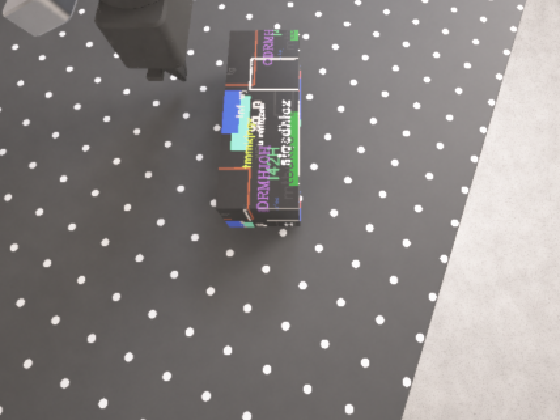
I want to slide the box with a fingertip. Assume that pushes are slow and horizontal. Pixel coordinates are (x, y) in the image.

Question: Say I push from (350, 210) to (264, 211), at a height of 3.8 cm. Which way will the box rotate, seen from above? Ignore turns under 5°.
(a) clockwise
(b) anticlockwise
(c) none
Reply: a
